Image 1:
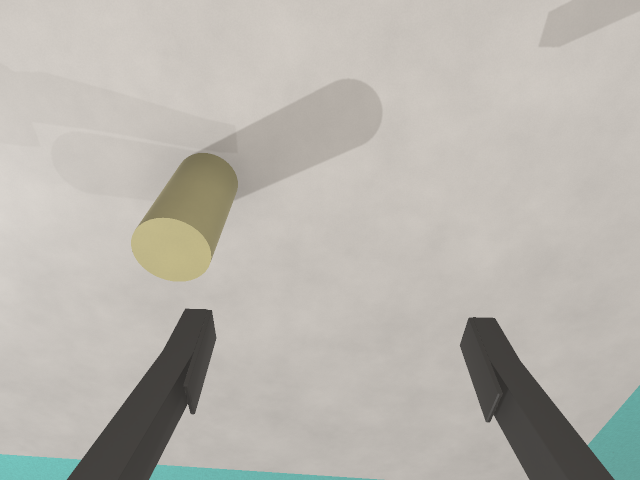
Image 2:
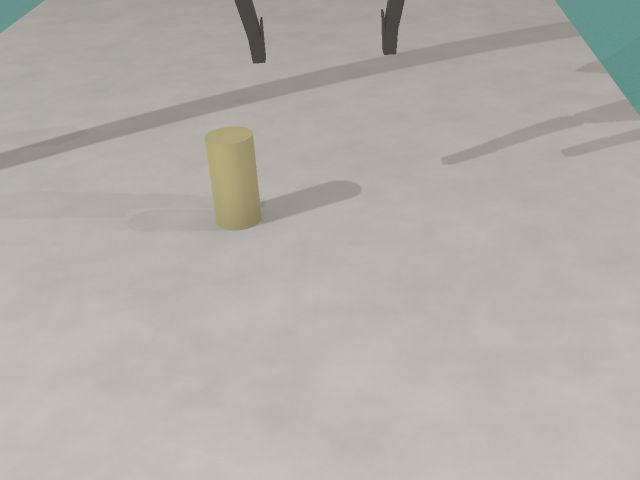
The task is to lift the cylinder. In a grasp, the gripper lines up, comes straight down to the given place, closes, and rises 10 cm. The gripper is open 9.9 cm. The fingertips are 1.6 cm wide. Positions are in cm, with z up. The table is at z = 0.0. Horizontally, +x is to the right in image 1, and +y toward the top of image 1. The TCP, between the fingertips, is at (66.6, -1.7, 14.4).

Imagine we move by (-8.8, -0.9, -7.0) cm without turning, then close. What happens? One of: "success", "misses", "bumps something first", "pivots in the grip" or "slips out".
success

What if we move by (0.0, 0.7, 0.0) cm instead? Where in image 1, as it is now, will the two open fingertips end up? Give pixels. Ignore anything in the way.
(212, 311) and (467, 319)

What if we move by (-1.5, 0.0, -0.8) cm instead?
(183, 310) and (423, 317)

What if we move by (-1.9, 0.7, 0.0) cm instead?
(163, 310) and (419, 317)
